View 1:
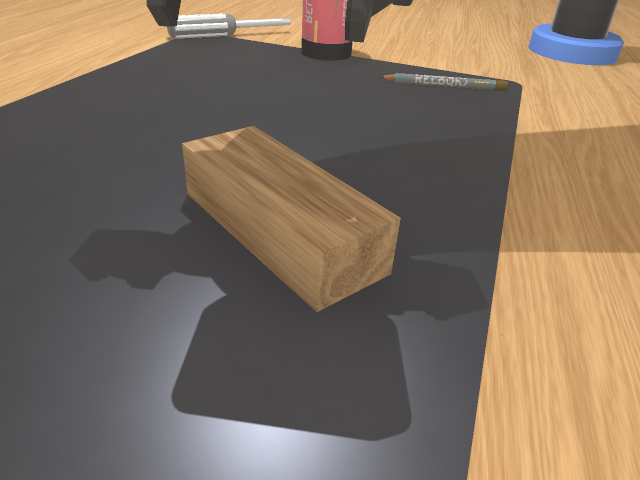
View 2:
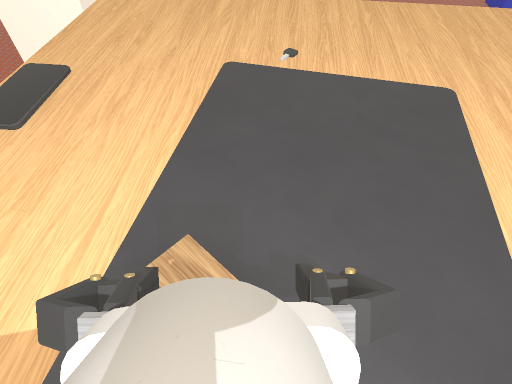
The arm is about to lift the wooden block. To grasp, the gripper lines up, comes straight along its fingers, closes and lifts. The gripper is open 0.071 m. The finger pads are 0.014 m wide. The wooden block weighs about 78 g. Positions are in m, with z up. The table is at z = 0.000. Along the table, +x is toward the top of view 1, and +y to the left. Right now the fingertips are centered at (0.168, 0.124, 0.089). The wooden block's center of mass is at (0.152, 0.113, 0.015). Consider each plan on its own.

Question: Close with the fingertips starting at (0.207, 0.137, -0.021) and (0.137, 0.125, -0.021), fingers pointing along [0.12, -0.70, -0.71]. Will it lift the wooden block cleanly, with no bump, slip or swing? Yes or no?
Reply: No

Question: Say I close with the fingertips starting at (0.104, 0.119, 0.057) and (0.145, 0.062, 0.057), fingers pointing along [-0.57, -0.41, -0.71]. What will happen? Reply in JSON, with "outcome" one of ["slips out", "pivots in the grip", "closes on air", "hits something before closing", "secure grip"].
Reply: {"outcome": "closes on air"}

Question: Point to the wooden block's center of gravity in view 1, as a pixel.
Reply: (280, 204)
